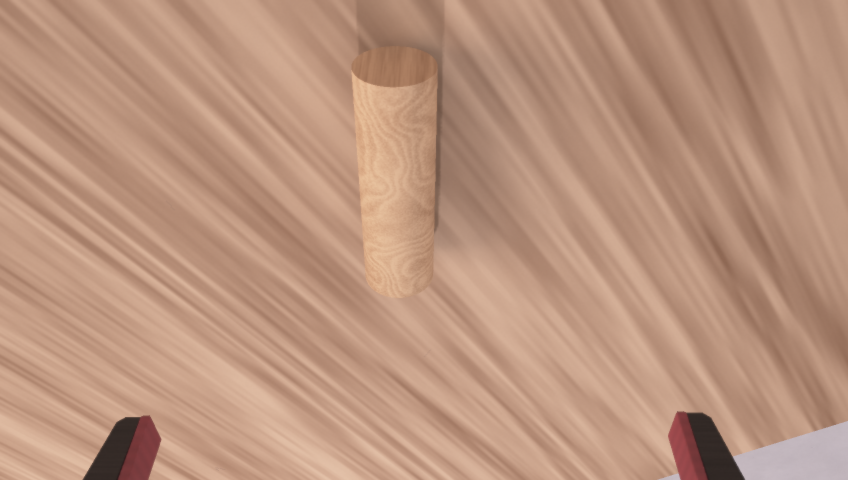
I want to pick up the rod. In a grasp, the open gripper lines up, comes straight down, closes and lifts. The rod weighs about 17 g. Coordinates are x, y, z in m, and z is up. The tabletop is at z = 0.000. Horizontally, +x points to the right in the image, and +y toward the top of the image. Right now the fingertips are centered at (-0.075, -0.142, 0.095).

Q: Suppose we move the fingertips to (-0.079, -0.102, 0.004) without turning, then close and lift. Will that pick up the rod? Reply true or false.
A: false

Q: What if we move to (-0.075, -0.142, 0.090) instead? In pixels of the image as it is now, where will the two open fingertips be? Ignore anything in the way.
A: (164, 405) and (664, 401)
